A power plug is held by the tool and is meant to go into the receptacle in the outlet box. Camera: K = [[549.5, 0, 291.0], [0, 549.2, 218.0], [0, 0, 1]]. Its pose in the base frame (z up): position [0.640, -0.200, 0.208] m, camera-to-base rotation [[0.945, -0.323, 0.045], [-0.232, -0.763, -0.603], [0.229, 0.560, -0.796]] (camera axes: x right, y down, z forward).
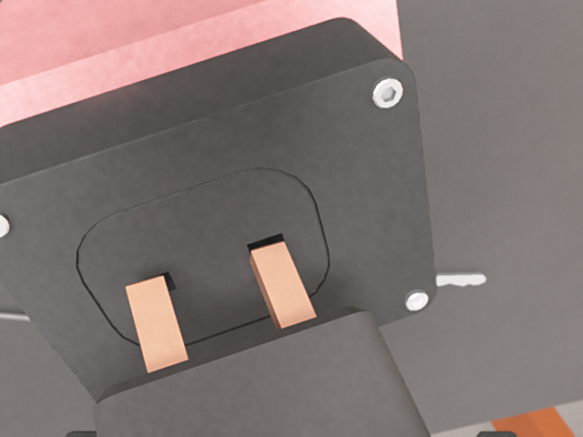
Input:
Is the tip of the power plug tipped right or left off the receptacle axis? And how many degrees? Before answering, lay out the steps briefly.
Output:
Tip at (207, 266)
20 mm back along its center line: (244, 372)
If it were straight, that would be at (222, 351)
The difference has a component of 18.9 px right
At about 6.58 px/mm, that's 18.9 / 6.58 = 2.9 mm
Its rear end leans asin(2.9 / 20) = 8° that way, so its tip points left
Answer: left, 8 degrees
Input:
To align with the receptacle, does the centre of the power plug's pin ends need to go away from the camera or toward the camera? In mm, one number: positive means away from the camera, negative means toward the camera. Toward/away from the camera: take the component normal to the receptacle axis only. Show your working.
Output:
Tip at (207, 266), receptacle at (211, 267)
Gap along the axis ≈ 3.9 mm
Pushed straight in, it lands at (205, 252)
Its miss has a component of 15.4 px toward the camera
Scale that way ≈ 4.23 px/mm
Offset = 15.4 / 4.23 = 3.6 mm
Answer: 3.6
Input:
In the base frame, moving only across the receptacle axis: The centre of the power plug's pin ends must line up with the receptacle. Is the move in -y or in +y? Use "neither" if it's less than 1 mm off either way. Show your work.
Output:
Move right ≈ 0.7 mm, along [0.98, -0.19, 0.00]
Move away from the camera ≈ 3.6 mm, along [-0.19, -0.98, 0.00]
y: 0.7 × -0.19 + 3.6 × -0.98 = -3.7 mm
Answer: -y
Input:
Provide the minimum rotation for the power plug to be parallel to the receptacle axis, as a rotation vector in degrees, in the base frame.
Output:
[-25, -4, 0]
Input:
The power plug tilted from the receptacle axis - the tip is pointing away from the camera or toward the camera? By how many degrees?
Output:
toward, 24 degrees
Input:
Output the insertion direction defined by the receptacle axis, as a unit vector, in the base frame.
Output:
[0.00, 0.00, -1.00]
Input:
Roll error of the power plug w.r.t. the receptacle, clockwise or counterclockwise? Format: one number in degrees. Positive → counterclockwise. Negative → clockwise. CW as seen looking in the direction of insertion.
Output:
-13
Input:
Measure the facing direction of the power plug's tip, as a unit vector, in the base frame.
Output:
[-0.06, 0.43, -0.90]
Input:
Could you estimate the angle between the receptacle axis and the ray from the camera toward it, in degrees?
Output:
40 degrees
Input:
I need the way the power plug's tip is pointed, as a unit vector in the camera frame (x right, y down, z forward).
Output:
[-0.36, -0.81, 0.46]
